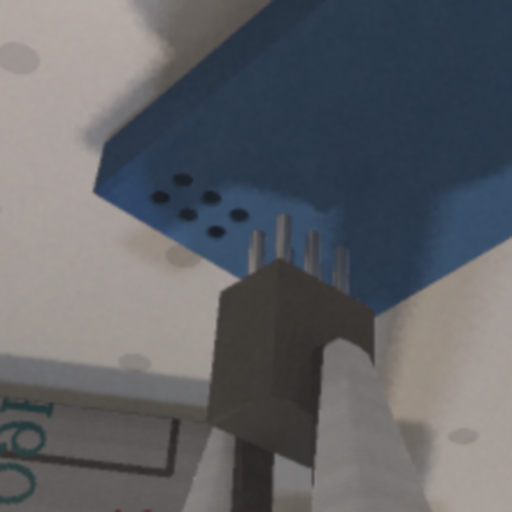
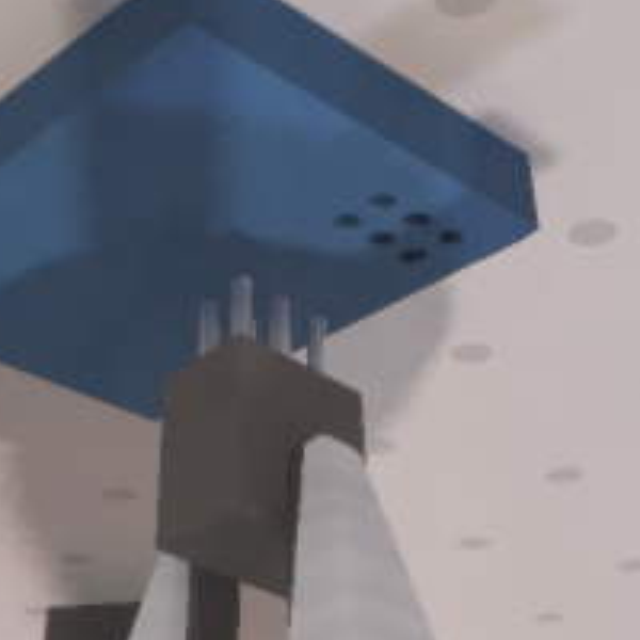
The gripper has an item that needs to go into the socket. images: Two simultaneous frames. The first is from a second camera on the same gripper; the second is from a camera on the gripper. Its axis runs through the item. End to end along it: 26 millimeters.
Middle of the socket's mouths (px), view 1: (199, 207)
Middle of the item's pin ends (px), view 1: (300, 242)
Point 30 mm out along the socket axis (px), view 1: (174, 401)
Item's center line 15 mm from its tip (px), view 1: (295, 346)
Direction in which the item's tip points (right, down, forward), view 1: [0.05, -0.71, 0.70]
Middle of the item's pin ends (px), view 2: (262, 312)
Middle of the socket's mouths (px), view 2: (398, 231)
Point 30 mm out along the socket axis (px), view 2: (417, 512)
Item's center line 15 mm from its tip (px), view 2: (264, 445)
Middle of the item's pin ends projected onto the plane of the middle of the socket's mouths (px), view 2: (263, 245)
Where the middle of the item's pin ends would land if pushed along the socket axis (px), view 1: (301, 196)

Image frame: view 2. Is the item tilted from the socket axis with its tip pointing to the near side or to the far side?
Far side

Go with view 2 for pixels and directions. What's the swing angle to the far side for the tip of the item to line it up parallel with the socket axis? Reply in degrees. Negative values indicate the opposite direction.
-5

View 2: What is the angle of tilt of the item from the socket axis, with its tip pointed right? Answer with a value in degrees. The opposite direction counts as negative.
-1
